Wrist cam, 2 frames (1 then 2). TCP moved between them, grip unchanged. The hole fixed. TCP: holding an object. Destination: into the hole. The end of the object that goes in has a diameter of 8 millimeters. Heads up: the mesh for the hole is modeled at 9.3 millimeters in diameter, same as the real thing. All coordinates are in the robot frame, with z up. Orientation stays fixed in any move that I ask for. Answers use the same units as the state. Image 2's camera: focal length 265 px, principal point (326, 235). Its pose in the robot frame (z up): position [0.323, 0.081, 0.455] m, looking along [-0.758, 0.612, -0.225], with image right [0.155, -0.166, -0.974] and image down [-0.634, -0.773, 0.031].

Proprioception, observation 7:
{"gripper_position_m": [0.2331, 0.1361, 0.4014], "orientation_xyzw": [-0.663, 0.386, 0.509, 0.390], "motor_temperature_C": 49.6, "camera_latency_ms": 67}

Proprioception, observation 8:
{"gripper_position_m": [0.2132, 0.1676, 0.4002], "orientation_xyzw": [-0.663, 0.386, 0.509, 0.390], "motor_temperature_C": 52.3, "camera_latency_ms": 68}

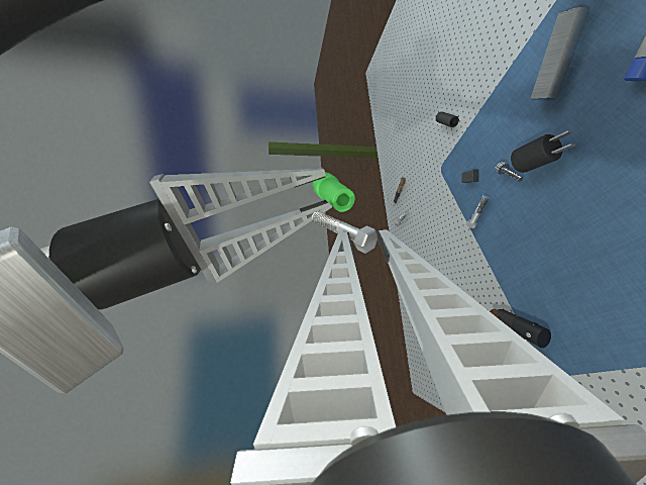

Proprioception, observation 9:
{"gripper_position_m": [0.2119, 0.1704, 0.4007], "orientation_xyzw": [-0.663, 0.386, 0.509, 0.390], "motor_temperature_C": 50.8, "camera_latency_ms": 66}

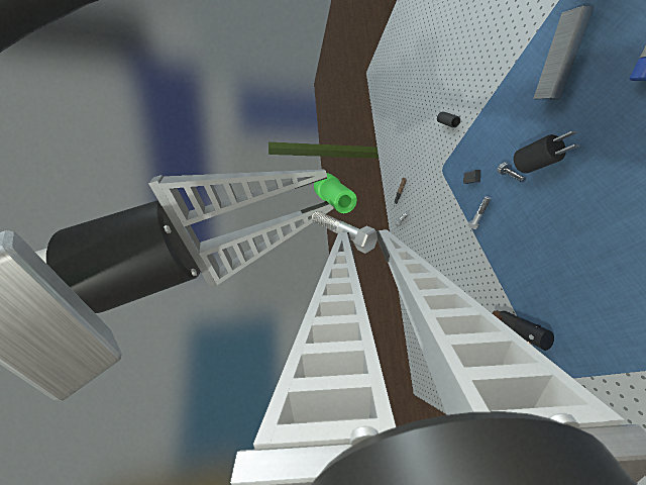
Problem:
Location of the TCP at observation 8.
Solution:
[0.2132, 0.1676, 0.4002]
